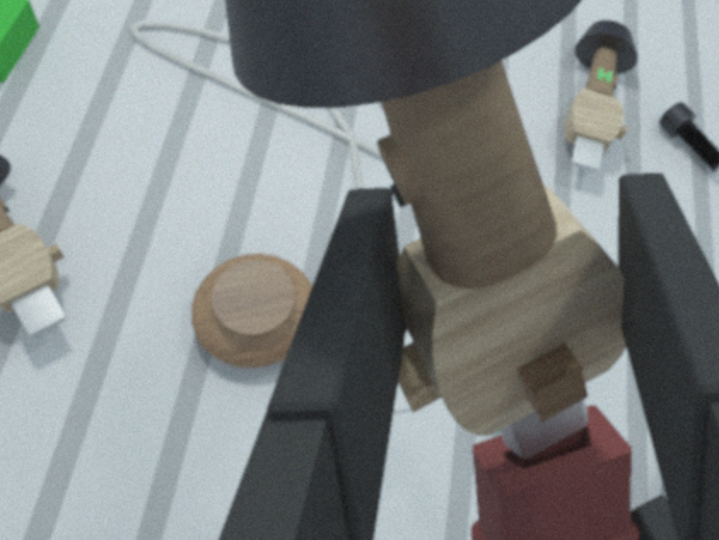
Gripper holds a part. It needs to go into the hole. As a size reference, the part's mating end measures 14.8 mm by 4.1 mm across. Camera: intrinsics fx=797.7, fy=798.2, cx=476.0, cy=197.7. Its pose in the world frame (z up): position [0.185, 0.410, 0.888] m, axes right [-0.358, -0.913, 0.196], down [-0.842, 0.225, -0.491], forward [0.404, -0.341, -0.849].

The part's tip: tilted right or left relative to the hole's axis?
Right

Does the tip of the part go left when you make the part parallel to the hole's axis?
Yes

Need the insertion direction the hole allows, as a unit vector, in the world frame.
[-0.61, 0.00, -0.79]

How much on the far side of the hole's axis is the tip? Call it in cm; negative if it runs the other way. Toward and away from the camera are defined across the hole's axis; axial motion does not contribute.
0.00
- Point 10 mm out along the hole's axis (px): [549, 398]

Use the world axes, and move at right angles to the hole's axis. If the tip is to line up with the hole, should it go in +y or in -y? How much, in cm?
0.00 cm
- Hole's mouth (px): [551, 447]
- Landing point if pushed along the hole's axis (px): [551, 447]
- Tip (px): [551, 433]
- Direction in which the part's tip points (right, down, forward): [0.23, 0.72, 0.66]

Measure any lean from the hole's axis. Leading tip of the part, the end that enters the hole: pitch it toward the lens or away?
Toward the lens

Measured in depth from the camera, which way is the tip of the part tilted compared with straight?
Away from the camera
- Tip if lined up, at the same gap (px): [550, 432]
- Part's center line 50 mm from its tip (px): [483, 215]

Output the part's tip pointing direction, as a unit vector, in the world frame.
[-0.42, -0.27, -0.87]
